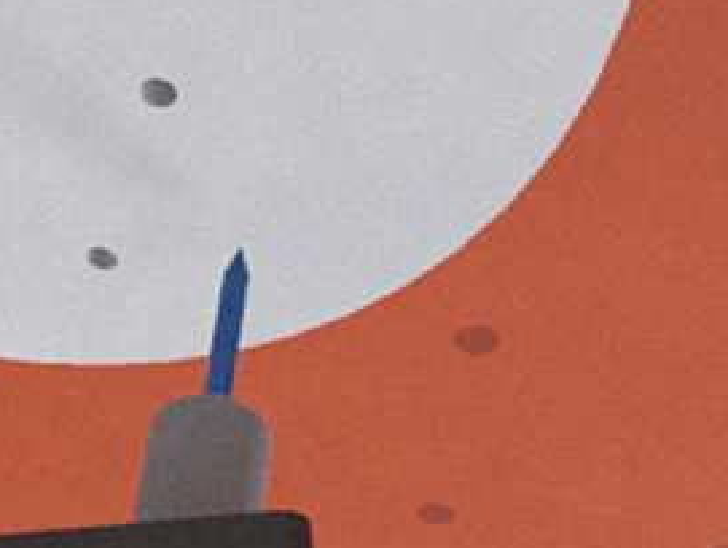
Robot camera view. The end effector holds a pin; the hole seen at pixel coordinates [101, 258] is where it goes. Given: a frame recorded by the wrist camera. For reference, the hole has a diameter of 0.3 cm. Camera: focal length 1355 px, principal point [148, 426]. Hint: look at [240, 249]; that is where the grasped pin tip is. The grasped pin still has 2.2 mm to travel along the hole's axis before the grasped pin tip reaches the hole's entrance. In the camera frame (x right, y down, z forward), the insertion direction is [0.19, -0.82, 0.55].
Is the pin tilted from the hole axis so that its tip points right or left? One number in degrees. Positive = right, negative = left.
-1
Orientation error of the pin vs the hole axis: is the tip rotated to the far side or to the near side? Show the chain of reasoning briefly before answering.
Tip at [240, 249]
20 mm back along its center line: [211, 428]
If it were straight, that would be at [200, 443]
The difference has a component of 15.6 px to the near side
At about 7.23 px/mm, that's 15.6 / 7.23 = 2.2 mm
Its back end leans asin(2.2 / 20) = 6° that way, so its tip points to the far side
Final answer: Far side
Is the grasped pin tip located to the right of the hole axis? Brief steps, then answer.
Tip at [240, 249], hole at [101, 258]
Gap along the axis ≈ 2.2 mm
Pushed straight in, it lands at [244, 229]
Its miss has a component of 131.9 px right
Scale that way ≈ 11.35 px/mm
Offset = 131.9 / 11.35 = 11.6 mm
Final answer: Yes
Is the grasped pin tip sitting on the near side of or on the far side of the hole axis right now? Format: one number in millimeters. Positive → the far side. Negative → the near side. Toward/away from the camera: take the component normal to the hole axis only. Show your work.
Tip at [240, 249], hole at [101, 258]
Gap along the axis ≈ 2.2 mm
Pushed straight in, it lands at [244, 229]
Its miss has a component of 62.4 px to the near side
Scale that way ≈ 7.46 px/mm
Offset = 62.4 / 7.46 = 8.4 mm
Final answer: -8.4
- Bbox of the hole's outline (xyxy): [85, 247, 117, 269]
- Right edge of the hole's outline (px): [117, 262]
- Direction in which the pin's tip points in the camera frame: [0.15, -0.76, 0.63]
